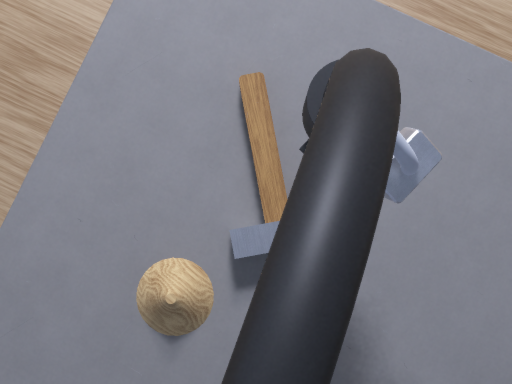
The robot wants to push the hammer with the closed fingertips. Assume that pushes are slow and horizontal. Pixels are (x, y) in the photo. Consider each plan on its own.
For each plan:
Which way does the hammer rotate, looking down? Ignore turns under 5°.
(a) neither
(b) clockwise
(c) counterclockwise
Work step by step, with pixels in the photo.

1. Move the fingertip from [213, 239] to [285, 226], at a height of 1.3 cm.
Center of mass: [275, 229]
Looking along the push, its line passes 0.1 cm left of the center of mass.
That leaves almost no lever to turn it.
Answer: a

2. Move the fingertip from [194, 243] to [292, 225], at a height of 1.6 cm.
Center of mass: [275, 229]
Looking along the push, its line passes 0.1 cm left of the center of mass.
That leaves almost no lever to turn it.
Answer: a
